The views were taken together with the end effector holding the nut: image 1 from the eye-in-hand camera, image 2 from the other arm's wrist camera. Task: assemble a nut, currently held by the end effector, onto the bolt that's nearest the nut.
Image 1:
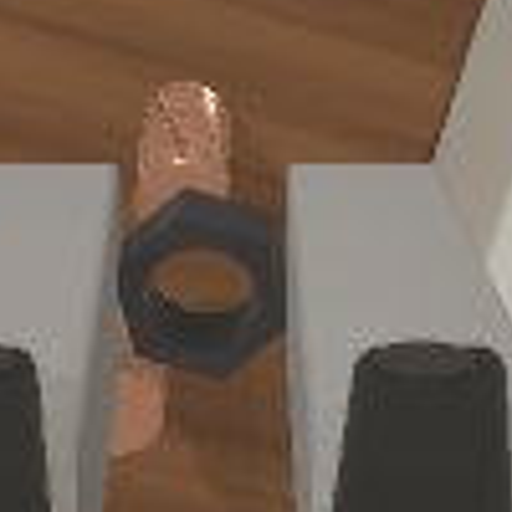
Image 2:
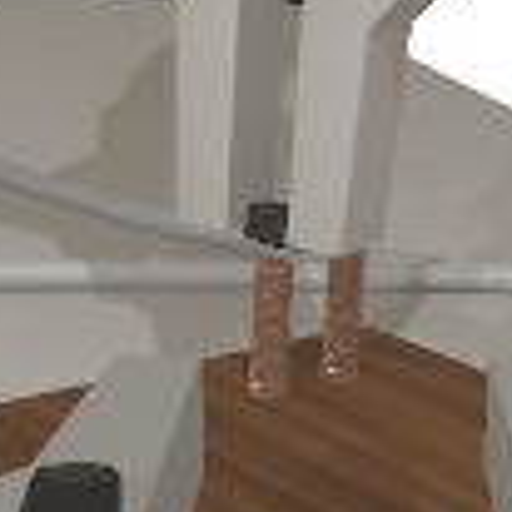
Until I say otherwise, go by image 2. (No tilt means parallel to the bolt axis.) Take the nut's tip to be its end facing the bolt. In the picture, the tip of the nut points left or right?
left
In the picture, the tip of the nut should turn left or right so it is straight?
right
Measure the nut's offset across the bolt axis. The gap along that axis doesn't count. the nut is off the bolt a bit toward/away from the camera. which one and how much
away, 3.5 mm
